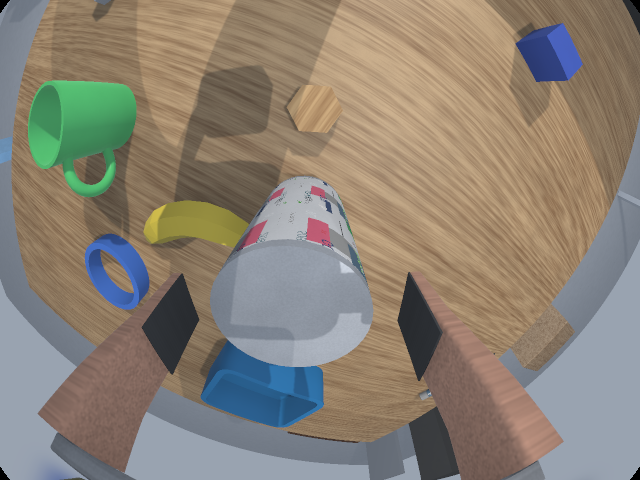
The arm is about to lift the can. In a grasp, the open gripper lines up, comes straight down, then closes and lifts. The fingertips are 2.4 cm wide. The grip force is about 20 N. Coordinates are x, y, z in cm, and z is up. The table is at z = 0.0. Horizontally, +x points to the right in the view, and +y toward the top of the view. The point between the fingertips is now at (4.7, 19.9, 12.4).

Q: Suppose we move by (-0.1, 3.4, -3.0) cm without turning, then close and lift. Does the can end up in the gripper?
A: No

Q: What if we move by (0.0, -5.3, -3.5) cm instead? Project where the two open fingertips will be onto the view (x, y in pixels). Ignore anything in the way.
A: (237, 329) and (370, 329)

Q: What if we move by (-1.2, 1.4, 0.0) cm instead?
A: (156, 266) and (375, 267)

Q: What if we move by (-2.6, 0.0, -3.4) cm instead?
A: (176, 255) and (328, 254)

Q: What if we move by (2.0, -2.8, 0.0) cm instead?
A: (249, 348) and (429, 341)

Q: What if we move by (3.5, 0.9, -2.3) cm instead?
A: (281, 251) and (458, 248)

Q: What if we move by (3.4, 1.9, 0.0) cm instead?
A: (267, 257) and (488, 251)

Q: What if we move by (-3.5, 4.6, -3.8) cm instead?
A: (150, 171) and (308, 156)

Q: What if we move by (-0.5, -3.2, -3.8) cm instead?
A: (224, 299) and (364, 300)
